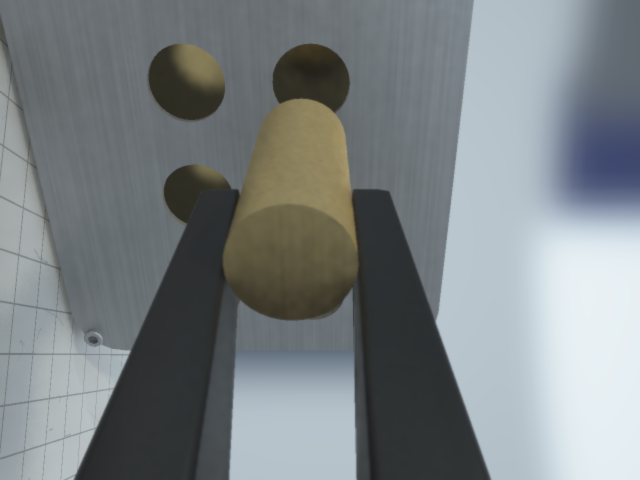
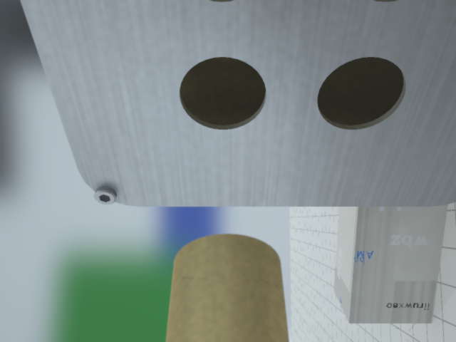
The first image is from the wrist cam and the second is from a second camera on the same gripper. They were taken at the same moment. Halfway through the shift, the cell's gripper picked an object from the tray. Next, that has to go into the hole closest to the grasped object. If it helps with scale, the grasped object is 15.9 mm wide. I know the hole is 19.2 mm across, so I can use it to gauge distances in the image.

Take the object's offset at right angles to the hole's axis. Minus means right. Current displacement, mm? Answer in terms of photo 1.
1.0 mm
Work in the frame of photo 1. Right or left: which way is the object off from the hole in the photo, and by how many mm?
Left, 1.0 mm
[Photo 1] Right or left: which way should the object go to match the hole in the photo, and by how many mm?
Right, 1.0 mm
